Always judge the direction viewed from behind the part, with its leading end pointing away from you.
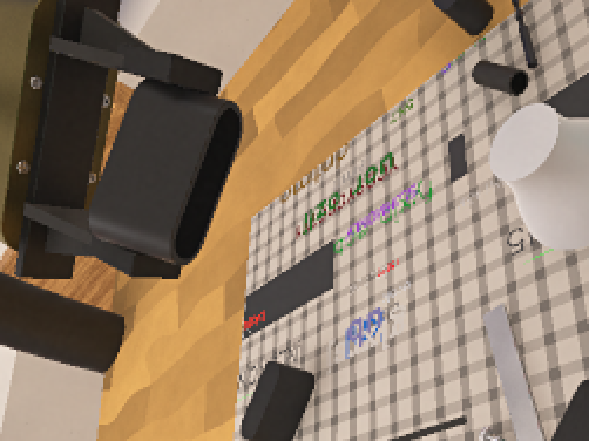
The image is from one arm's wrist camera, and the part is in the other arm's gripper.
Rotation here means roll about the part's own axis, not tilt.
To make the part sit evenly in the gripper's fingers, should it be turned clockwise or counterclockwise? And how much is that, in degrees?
clockwise, 17°
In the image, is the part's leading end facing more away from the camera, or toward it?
toward
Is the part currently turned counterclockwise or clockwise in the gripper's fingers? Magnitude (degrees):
counterclockwise, 17°
